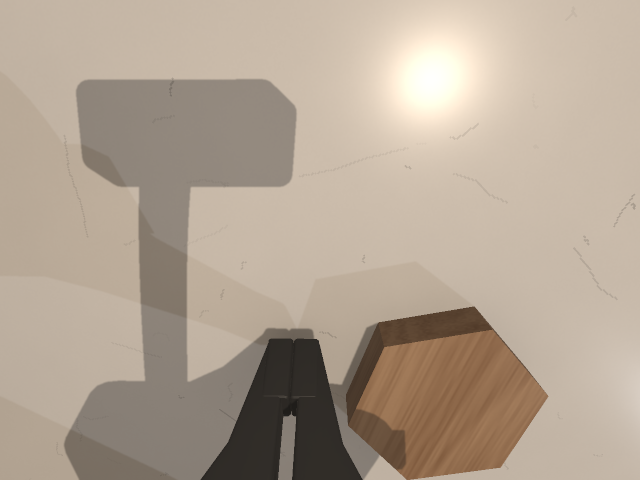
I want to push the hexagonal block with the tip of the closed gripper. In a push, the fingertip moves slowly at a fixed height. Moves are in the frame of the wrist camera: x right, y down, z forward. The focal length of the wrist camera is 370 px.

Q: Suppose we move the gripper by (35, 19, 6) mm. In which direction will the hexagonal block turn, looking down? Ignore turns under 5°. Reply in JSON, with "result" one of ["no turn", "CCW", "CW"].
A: {"result": "CCW"}

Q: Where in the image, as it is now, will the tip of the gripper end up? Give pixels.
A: (389, 395)

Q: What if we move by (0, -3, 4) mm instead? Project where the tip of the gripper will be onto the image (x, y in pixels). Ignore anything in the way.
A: (295, 338)
